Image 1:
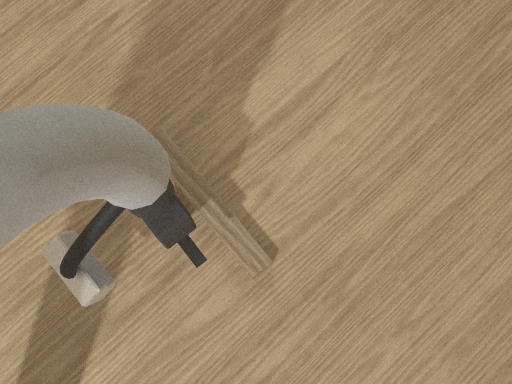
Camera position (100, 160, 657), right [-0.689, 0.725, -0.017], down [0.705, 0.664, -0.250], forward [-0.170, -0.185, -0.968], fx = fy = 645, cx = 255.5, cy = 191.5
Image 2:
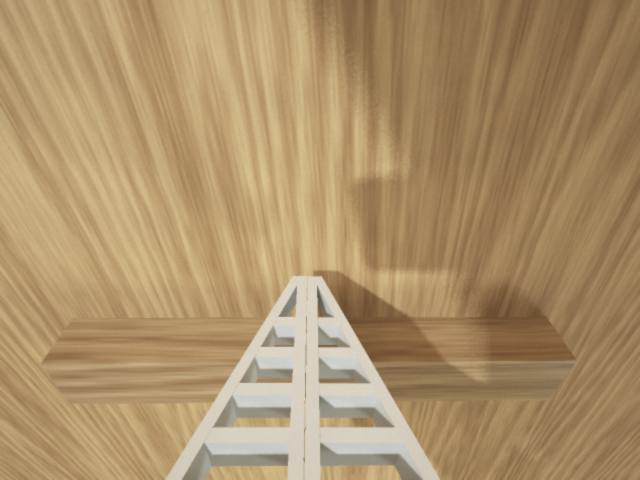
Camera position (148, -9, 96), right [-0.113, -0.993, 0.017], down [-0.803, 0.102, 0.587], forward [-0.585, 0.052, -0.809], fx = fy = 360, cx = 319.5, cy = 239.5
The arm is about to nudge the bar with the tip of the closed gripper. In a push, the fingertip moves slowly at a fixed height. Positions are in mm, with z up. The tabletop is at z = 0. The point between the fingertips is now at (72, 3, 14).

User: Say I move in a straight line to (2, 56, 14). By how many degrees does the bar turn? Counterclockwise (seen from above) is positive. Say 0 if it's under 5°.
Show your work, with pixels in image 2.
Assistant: The push goes from (307, 284) to (205, 414).
In image 2, it goes mostly down.
The center of mass is at (313, 359). Projected to the push's height, it's at (313, 367).
The push's line passes left of the center of mass.
Pushing down, left of the center of mass, turns it counterclockwise.
Answer: 25
